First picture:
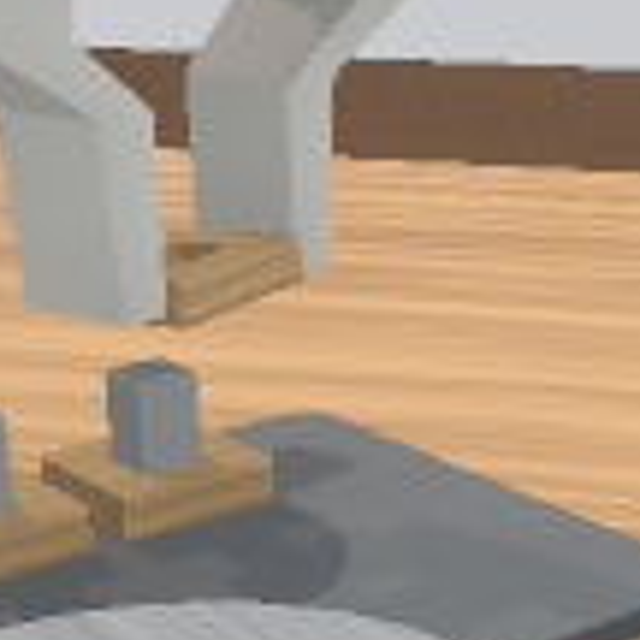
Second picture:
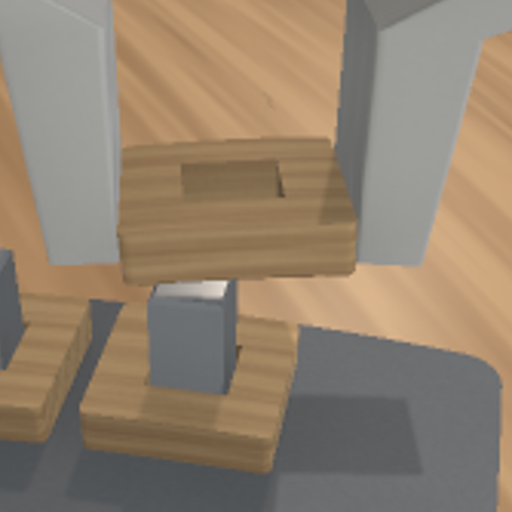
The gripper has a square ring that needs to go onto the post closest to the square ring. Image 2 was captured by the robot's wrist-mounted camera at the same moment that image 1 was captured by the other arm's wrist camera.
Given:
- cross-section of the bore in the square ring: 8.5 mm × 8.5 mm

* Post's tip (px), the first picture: (150,368)
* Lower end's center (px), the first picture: (186,298)
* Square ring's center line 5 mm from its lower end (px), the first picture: (179,254)
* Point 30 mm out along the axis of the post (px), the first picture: (132,102)
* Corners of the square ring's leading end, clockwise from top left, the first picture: (62,316), (188,269), (309,279), (184,329)
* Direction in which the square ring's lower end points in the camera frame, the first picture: [0.11, 0.95, 0.29]
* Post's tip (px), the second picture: (193,282)
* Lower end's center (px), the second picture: (234,229)
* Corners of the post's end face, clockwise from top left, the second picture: (167,261), (232,268), (220,304), (153,297)
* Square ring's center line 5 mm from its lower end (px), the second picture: (231,181)
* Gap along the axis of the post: 7.8 mm
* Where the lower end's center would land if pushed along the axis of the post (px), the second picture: (232,298)
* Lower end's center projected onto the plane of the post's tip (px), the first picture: (190,365)
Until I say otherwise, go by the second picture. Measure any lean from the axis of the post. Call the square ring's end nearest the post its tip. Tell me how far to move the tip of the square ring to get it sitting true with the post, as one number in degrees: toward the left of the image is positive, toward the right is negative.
3.7°
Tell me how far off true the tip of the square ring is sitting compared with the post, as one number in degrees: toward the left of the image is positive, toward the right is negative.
-3.7°
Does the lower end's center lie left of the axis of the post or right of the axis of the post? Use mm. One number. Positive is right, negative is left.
+3.7
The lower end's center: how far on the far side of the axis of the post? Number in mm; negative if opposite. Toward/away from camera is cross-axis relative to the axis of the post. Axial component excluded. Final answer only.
-2.5
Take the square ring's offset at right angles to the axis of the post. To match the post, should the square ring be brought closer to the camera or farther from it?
Farther
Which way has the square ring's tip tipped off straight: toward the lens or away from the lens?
Toward the lens, by 4.9°.
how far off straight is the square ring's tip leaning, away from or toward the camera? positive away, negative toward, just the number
-4.9°
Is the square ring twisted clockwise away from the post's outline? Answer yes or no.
No
